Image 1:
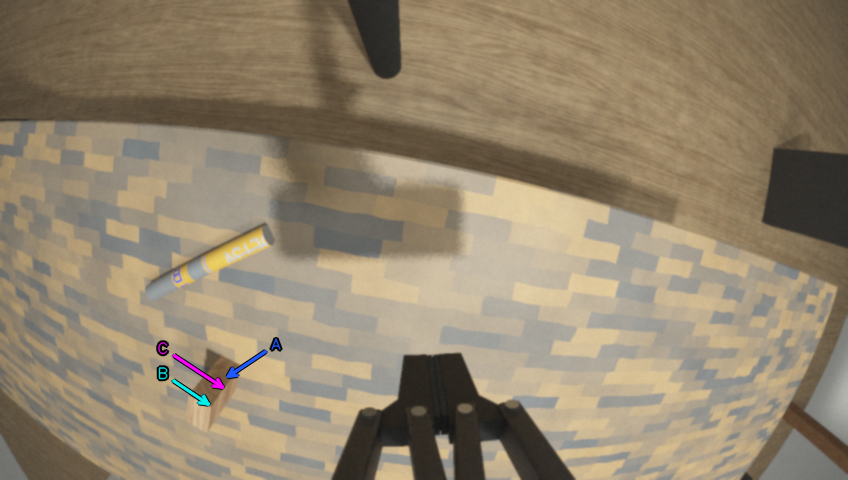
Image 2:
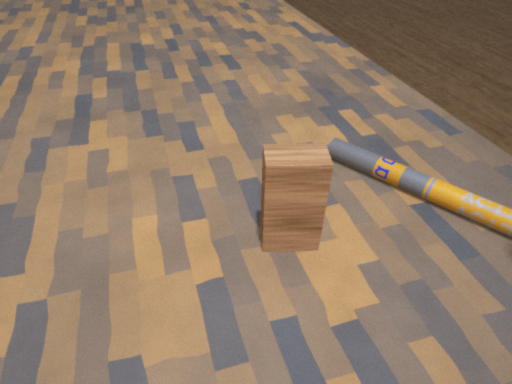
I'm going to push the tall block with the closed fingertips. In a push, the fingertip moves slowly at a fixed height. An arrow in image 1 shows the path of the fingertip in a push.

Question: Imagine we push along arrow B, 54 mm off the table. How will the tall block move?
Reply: It starts to tip over.
